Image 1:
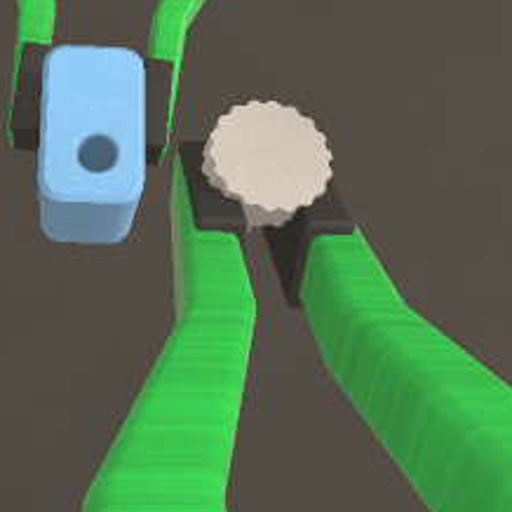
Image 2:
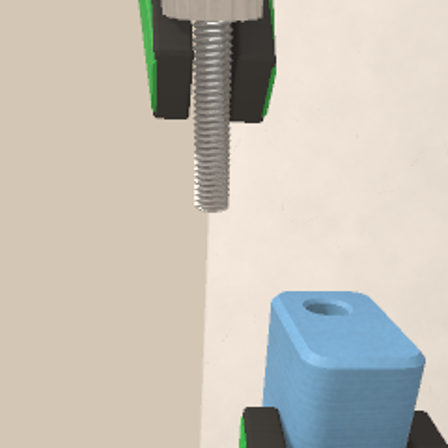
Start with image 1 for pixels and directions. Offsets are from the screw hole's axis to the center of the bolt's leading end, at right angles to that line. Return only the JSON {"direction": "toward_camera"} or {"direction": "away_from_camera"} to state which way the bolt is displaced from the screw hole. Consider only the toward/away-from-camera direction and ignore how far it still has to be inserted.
{"direction": "toward_camera"}
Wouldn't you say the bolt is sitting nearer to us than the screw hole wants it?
Yes
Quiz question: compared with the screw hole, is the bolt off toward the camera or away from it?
Toward it
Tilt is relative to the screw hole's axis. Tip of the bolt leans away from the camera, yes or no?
No
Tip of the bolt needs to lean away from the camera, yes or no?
Yes
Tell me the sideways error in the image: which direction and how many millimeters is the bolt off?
Right, 22.2 mm
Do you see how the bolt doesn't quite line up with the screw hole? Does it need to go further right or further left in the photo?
It needs to go further left.
